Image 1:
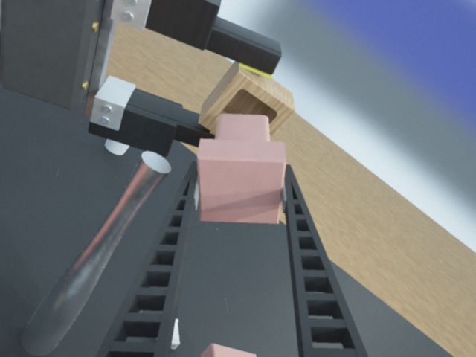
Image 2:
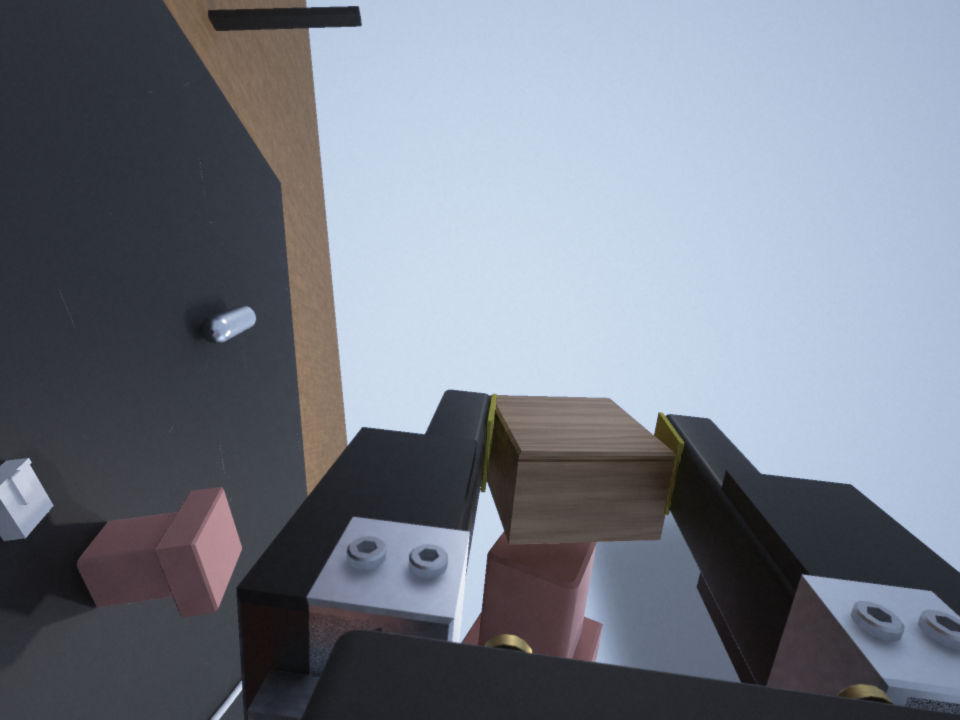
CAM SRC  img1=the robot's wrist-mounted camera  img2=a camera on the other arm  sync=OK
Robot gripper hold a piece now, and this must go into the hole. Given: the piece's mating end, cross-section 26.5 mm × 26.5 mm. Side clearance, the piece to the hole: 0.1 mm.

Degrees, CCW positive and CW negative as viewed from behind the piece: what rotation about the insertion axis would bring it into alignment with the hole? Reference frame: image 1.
-35°
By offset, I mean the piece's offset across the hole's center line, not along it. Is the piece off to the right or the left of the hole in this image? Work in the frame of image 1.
The left
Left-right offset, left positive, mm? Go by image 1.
1.8 mm
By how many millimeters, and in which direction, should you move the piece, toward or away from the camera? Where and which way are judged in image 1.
2.7 mm toward the camera
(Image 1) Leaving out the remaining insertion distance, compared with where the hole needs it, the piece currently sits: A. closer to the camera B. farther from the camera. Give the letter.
B
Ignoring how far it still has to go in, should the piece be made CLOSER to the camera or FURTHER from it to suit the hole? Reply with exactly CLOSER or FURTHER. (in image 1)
CLOSER
